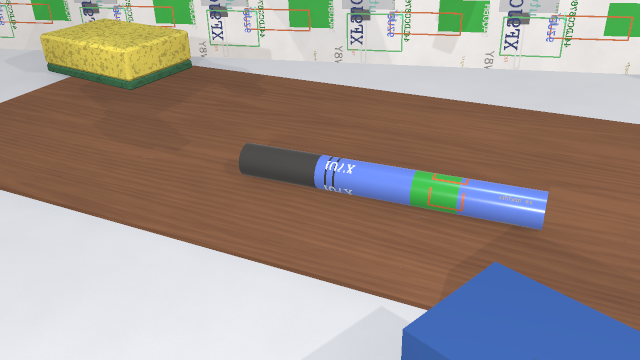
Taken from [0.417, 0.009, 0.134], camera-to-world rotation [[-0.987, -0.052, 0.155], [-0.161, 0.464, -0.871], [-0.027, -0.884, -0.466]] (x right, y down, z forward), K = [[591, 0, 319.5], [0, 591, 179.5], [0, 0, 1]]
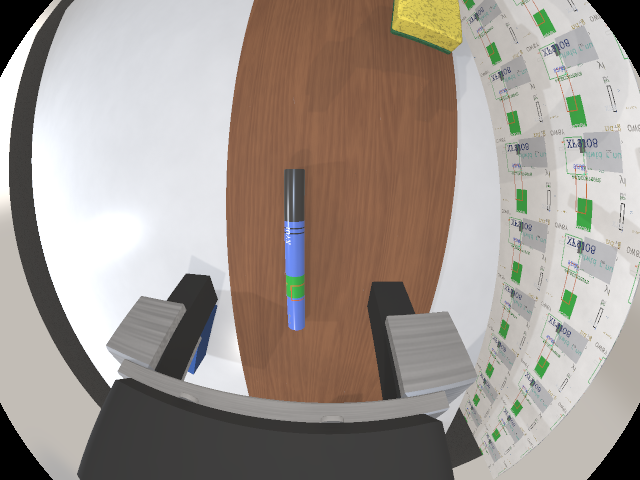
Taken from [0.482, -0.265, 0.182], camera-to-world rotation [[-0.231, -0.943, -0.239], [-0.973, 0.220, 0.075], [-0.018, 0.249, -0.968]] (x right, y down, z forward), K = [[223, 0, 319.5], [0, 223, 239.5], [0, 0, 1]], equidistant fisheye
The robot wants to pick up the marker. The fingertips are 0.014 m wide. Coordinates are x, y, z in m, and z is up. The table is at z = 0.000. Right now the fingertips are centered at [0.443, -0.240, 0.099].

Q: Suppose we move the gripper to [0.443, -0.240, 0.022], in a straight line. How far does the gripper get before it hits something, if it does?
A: All the way

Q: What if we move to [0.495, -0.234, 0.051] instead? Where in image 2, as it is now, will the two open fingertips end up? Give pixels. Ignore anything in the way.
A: [217, 178] and [325, 175]

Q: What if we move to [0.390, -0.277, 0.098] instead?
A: [321, 361] and [441, 352]
